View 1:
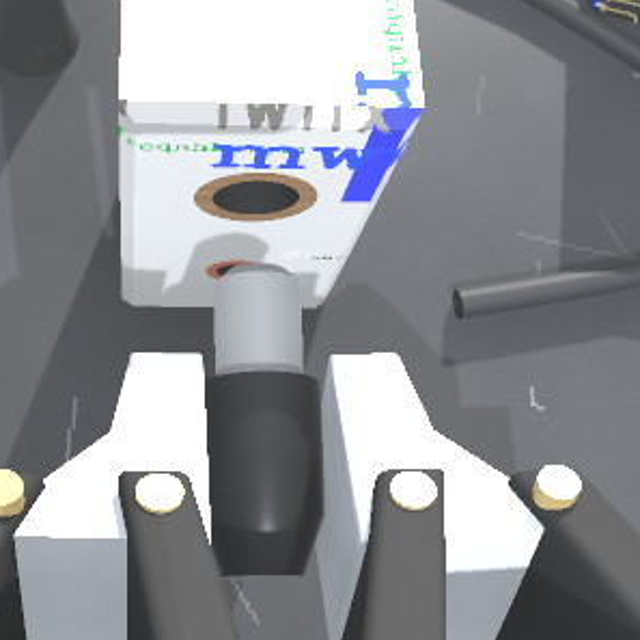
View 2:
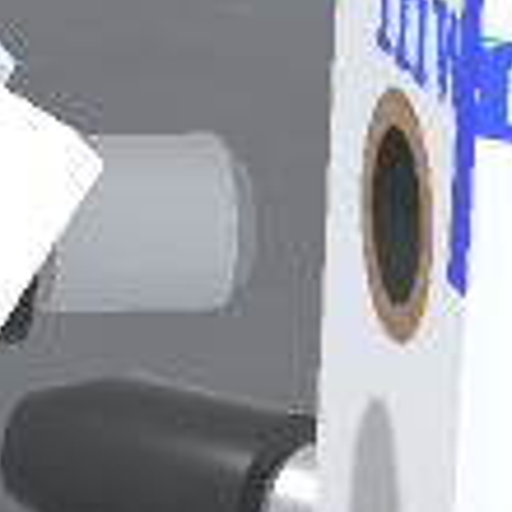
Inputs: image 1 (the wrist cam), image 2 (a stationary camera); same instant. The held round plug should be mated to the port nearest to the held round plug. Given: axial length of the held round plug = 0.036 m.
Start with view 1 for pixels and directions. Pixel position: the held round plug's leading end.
(257, 272)

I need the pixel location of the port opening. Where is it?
(255, 198)

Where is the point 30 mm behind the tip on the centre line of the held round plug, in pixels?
(261, 521)

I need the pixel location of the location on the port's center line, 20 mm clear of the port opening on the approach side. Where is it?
(259, 354)

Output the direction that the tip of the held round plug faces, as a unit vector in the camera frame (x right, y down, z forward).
[0.00, -0.90, 0.43]

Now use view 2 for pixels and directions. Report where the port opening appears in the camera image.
(396, 215)

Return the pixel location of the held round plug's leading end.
(240, 220)

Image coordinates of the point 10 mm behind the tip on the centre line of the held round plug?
(77, 223)

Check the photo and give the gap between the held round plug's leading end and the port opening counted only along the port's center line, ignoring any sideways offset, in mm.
9.8 mm

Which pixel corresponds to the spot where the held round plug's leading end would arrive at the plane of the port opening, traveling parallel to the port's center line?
(396, 217)

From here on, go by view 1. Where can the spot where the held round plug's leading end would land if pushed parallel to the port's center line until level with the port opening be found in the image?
(255, 198)

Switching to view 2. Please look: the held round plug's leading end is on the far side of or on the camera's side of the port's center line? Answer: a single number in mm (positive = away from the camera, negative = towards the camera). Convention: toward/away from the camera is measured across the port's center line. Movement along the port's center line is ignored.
0.1
